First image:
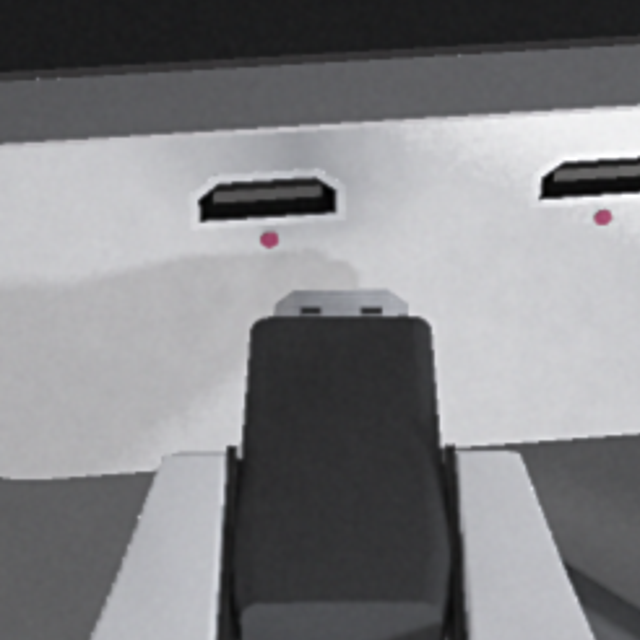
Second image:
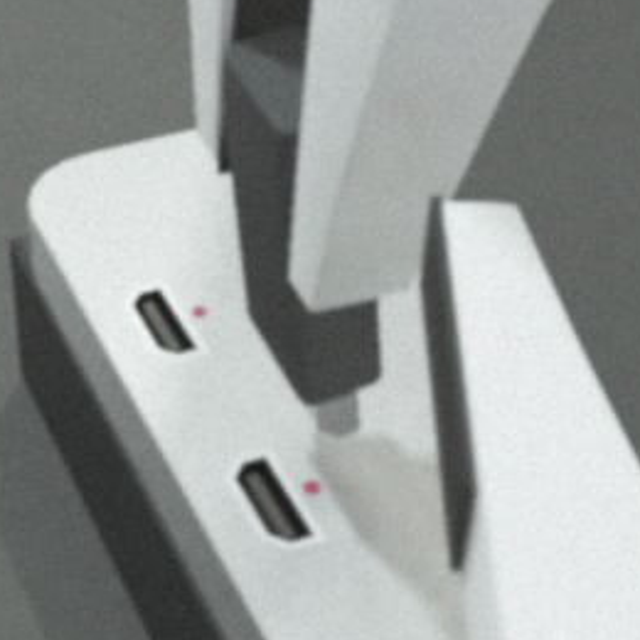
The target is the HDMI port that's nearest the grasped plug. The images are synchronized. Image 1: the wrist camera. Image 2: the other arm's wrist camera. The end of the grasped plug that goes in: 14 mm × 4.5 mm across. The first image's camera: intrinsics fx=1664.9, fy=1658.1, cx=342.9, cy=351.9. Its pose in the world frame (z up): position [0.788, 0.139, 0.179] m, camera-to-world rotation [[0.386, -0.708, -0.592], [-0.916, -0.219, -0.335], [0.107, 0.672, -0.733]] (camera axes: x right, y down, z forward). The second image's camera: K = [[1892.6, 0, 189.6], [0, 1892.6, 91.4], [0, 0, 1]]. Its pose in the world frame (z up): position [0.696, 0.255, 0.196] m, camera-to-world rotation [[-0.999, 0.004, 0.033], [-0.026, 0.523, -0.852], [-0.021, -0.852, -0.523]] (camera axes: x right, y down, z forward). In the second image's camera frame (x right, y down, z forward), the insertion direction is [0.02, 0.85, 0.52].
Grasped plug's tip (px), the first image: (341, 306)
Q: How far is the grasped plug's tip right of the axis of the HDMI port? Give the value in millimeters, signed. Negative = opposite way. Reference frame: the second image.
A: 5.5
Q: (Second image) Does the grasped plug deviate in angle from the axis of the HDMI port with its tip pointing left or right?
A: Right
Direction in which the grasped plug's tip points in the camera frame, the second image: [0.10, 0.76, 0.64]
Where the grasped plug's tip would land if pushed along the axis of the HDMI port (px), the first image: (334, 262)
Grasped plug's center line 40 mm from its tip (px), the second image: (296, 146)
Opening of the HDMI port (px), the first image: (267, 198)
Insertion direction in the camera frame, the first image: [-0.11, -0.67, 0.73]
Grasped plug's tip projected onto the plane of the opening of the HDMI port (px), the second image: (317, 443)
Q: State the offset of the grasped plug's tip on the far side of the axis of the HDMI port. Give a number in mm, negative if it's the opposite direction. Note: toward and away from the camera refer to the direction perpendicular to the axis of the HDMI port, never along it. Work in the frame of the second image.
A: 10.1
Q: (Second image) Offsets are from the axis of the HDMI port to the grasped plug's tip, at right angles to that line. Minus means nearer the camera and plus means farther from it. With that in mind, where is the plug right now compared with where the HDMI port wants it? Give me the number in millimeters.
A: +10.1 mm
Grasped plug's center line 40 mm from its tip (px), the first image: (341, 565)
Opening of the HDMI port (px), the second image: (270, 500)
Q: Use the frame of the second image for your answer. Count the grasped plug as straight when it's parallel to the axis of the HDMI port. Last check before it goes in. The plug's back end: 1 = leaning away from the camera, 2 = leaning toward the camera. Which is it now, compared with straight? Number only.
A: 2
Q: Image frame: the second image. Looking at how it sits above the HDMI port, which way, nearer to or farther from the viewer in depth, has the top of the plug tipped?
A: Toward the viewer
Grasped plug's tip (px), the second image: (318, 396)
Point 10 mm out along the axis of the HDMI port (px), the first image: (275, 259)
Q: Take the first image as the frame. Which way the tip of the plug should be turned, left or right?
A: It should be turned to the left.
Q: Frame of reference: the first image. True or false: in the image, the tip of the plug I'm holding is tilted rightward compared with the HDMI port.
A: True
